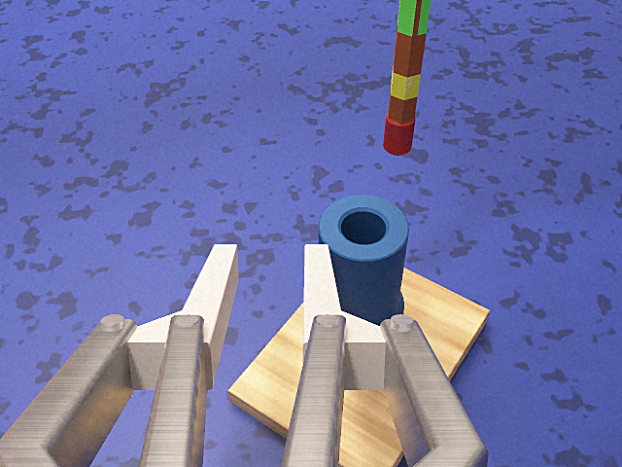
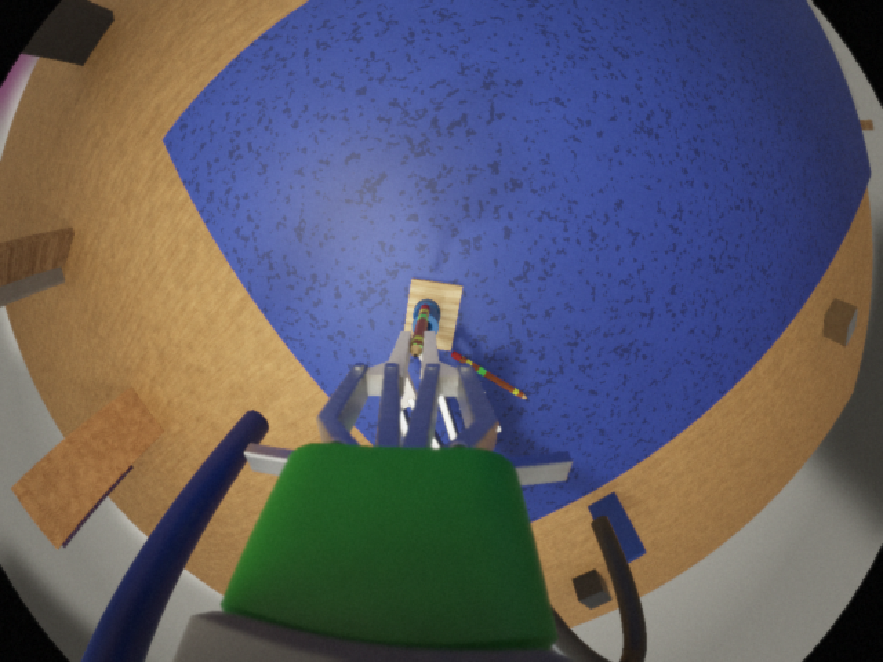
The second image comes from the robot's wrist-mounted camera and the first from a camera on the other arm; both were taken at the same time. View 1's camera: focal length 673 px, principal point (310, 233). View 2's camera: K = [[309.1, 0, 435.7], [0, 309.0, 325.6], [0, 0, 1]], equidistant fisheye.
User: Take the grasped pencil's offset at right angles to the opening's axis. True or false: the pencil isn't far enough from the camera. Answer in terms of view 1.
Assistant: False
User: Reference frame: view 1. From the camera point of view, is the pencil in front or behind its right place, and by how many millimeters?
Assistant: Behind, 20.6 mm
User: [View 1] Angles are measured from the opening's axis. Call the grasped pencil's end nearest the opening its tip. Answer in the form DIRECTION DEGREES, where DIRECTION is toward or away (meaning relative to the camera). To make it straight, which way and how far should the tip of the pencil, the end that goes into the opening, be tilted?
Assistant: away 3
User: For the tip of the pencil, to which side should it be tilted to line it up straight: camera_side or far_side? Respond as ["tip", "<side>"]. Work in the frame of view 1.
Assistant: ["tip", "far_side"]
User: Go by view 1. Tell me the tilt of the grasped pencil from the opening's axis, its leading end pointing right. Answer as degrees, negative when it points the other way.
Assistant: -1
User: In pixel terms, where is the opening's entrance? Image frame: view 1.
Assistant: (363, 225)
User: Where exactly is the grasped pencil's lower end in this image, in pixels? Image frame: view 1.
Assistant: (396, 148)
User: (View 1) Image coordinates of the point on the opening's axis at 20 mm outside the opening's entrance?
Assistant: (367, 174)
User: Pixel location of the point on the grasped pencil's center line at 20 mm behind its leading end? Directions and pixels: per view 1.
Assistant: (404, 90)
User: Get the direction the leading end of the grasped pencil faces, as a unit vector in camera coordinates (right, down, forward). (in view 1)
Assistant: [-0.01, 0.71, 0.71]
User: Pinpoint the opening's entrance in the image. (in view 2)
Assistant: (425, 327)
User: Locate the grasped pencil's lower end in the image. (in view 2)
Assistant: (425, 308)
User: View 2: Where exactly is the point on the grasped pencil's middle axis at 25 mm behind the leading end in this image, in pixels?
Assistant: (423, 314)
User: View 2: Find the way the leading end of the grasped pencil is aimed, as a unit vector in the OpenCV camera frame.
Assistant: [0.01, -0.26, 0.96]
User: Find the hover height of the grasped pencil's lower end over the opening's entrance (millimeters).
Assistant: 11.9
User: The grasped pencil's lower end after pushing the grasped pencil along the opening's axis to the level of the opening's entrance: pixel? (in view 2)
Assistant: (425, 305)
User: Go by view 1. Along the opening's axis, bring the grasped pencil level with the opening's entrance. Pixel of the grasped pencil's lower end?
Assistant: (393, 178)
